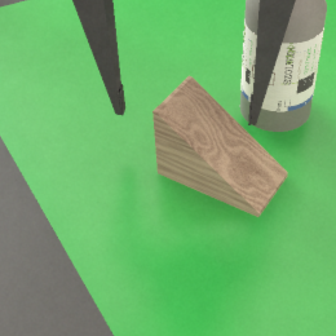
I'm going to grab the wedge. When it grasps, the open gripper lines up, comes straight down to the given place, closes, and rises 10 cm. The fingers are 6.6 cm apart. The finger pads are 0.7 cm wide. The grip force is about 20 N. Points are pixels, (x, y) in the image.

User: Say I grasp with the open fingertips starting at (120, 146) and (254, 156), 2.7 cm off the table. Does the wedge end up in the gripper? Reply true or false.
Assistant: false
